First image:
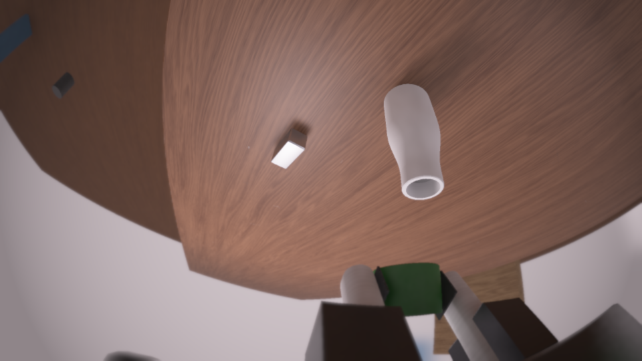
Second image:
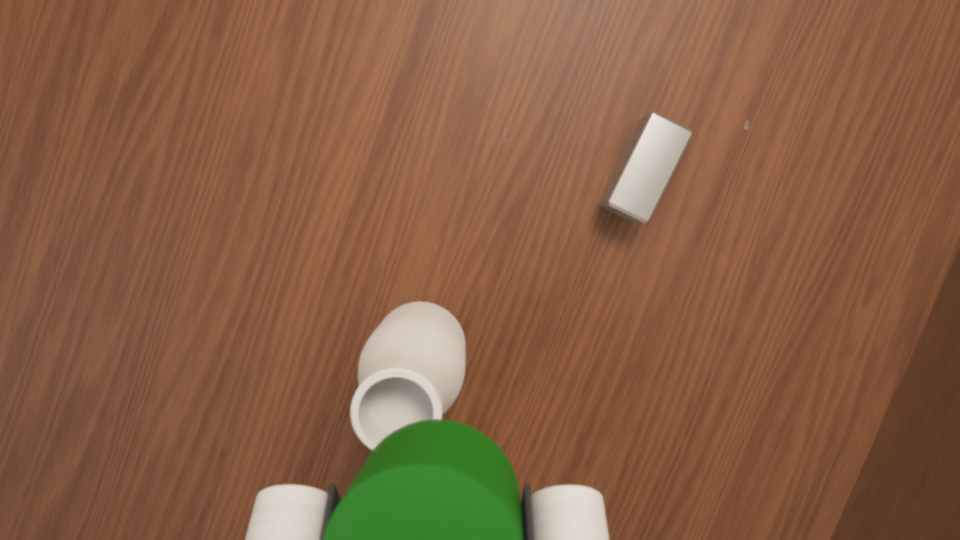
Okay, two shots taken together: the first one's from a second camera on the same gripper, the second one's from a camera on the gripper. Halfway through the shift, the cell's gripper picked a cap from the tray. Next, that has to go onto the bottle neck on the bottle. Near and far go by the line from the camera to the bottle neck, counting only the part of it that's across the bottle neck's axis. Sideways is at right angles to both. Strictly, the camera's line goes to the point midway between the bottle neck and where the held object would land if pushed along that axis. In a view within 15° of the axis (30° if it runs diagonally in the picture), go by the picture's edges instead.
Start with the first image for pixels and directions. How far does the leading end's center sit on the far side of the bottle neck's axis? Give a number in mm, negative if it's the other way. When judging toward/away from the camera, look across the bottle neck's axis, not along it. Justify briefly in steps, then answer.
The first image: leading end at (406, 269), bottle neck at (423, 189)
The second image: leading end at (438, 499), bottle neck at (396, 413)
Let g be the gap along the axis, d the offset away from the first image's camera, and s the offset to the right in the first image
s ≈ -10.5 mm
In the first image it looks 31.6 mm out along the axis: 0.85 g + 0.53 d + 0.03 s = 31.6
In the second image it looks 10.9 mm out along the axis: 0.36 g - 0.59 d + 0.72 s = 10.9
Solving: g = 41.3 mm, d = -6.1 mm
=> -6.1
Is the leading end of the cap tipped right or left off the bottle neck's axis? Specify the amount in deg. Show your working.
Leading end at (406, 269)
10 mm back along its center line: (406, 293)
If it were straight, that would be at (405, 293)
The difference has a component of 0.9 px right
At about 2.49 px/mm, that's 0.9 / 2.49 = 0.4 mm
Its back end leans asin(0.4 / 10) = 2° that way, so its leading end points left
=> left, 2°
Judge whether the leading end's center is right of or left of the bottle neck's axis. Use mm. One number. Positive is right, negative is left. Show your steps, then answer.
Leading end at (406, 269), bottle neck at (423, 189)
Gap along the axis ≈ 41.5 mm
Pushed straight on, it lands at (401, 184)
Its miss has a component of 20.8 px left
Scale that way ≈ 1.98 px/mm
Offset = 20.8 / 1.98 = 10.5 mm
=> -10.5
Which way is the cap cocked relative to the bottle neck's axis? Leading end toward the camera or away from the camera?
toward
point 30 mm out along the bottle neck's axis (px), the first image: (429, 246)
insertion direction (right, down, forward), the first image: [0.12, -0.82, 0.56]
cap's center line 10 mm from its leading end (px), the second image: (430, 529)
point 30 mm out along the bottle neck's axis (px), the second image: (376, 469)
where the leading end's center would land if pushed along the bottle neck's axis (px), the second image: (447, 413)
